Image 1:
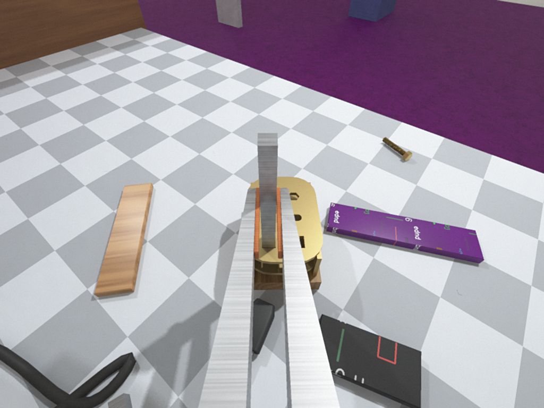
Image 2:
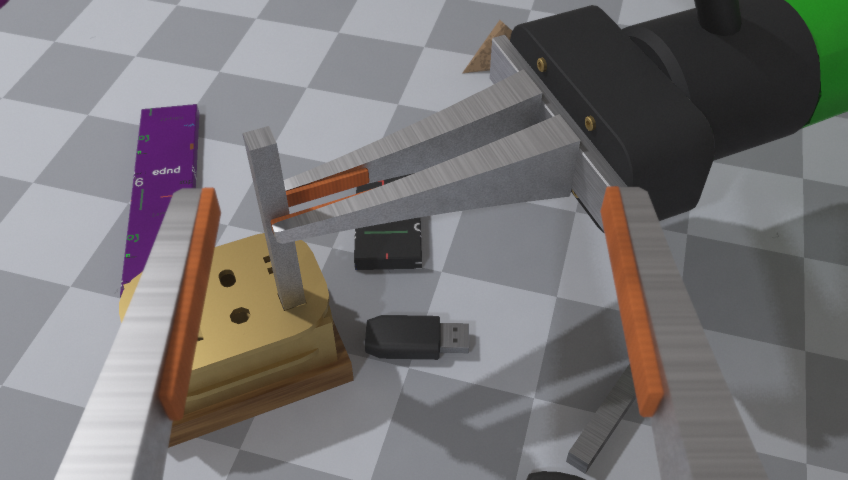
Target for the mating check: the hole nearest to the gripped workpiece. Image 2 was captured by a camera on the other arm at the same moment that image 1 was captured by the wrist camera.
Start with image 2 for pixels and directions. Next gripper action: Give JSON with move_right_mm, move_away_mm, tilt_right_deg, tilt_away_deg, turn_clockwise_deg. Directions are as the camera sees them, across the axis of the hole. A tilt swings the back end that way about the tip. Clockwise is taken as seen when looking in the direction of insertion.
{"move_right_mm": 0.0, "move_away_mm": 0.0, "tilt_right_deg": 0, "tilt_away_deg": 0, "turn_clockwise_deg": 0}

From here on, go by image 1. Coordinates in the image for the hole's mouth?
(268, 242)

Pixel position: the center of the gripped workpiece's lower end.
(268, 242)

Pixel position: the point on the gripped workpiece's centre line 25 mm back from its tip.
(268, 219)

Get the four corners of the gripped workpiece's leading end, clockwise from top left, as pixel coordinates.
(262, 236), (274, 236), (275, 247), (262, 247)

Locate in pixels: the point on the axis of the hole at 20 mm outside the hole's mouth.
(268, 224)

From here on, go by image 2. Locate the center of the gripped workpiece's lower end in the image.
(291, 298)

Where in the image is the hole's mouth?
(291, 298)

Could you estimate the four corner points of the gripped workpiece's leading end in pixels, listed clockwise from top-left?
(277, 293), (299, 286), (306, 303), (284, 310)

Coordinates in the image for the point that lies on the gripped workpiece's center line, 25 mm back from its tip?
(283, 255)

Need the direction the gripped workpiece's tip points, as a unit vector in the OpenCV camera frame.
[0.00, 0.65, 0.76]

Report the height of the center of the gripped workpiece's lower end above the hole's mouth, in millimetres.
0.2

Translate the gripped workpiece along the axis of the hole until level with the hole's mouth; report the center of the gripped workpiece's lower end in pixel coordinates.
(291, 298)

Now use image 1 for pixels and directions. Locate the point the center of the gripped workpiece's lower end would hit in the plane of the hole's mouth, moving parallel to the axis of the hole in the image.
(268, 242)
